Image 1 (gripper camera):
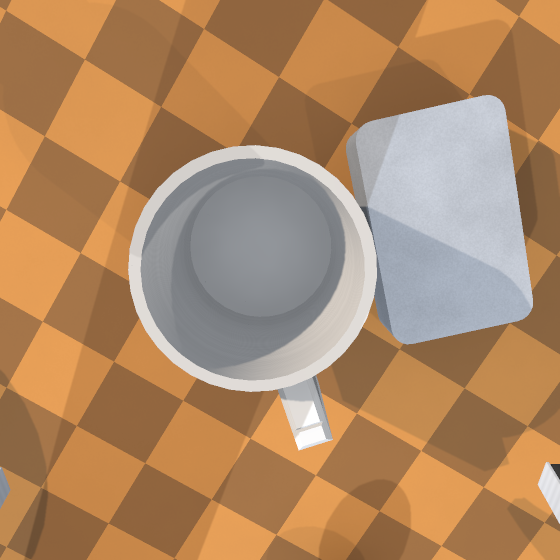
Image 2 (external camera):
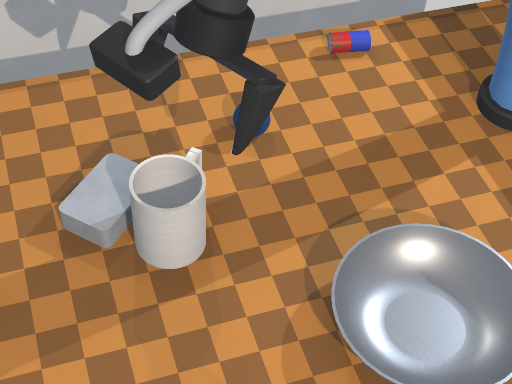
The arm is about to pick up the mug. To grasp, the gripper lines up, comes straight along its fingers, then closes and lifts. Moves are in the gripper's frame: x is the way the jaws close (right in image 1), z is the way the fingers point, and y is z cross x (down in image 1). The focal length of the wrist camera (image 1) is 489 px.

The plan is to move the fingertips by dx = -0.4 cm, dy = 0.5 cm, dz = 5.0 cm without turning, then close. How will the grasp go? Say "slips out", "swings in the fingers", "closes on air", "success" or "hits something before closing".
slips out

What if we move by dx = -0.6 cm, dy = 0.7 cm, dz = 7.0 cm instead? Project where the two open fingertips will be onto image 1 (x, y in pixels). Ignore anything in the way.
(93, 317) and (418, 315)

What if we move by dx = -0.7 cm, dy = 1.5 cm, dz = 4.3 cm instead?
(65, 393) and (435, 390)

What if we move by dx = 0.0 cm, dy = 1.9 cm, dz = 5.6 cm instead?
(106, 372) and (442, 370)

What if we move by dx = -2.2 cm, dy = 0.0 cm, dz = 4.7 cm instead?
(9, 341) and (388, 339)

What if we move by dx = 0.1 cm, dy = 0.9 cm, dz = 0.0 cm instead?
(24, 508) and (536, 502)
